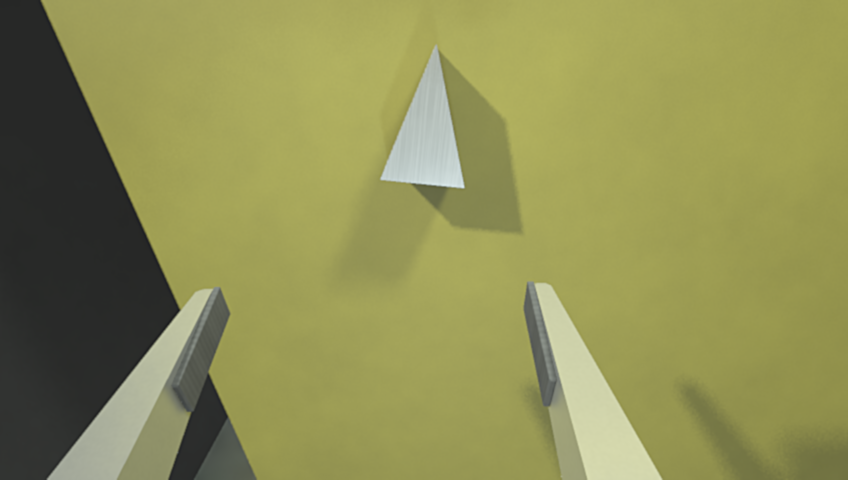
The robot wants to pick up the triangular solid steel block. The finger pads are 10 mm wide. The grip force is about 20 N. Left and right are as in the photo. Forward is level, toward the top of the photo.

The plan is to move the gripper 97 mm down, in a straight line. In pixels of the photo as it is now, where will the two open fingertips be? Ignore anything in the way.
(310, 196) and (483, 193)

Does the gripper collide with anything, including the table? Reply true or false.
false

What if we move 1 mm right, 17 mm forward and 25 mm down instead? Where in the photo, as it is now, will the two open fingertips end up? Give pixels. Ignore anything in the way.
(255, 205) and (517, 199)

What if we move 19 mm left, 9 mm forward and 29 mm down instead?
(193, 227) and (443, 222)

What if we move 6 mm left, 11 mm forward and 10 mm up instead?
(173, 276) and (508, 269)

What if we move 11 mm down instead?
(241, 280) and (517, 275)

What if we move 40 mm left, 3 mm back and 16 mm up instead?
(18, 347) and (353, 341)

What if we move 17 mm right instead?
(296, 300) and (596, 294)

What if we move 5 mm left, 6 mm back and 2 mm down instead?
(213, 319) and (502, 314)

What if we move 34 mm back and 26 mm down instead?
(270, 360) and (502, 356)
